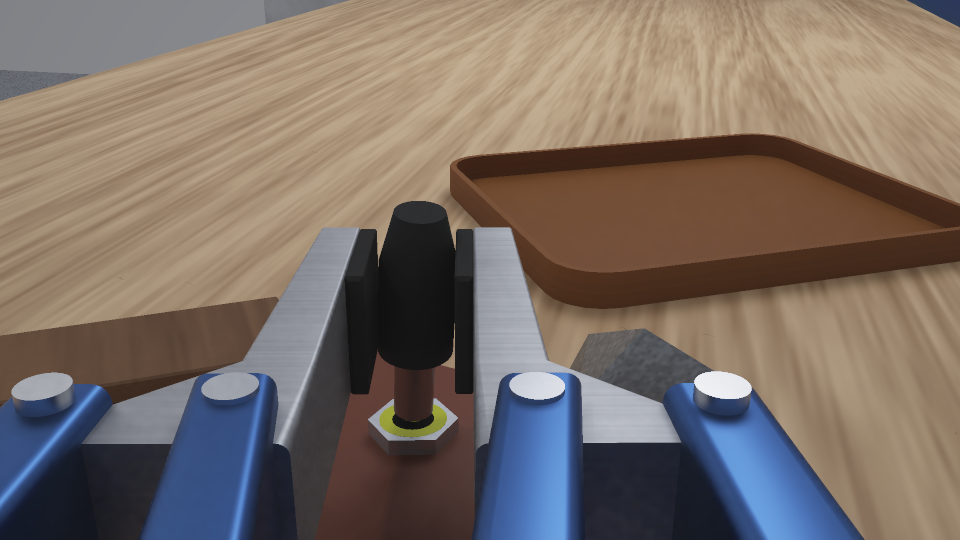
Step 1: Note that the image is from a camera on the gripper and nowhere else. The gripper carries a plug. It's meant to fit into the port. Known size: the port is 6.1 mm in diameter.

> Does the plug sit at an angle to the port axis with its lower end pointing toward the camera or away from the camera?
away
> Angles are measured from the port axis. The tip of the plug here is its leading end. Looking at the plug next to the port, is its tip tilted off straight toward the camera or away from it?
Its tip is tilted off away from the camera.
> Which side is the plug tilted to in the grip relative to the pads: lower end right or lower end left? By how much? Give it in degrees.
left, 3°
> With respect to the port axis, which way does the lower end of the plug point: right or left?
left
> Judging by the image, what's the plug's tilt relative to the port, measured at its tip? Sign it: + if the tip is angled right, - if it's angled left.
-3°
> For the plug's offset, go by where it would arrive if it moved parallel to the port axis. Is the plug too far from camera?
No
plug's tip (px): [413, 413]
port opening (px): [413, 418]
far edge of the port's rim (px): [412, 407]
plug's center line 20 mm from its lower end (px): [417, 290]
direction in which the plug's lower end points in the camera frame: [-0.06, 0.87, 0.48]
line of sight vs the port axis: 59°
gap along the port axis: 3.3 mm
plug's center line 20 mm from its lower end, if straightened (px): [409, 282]
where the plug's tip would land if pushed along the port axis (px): [413, 433]
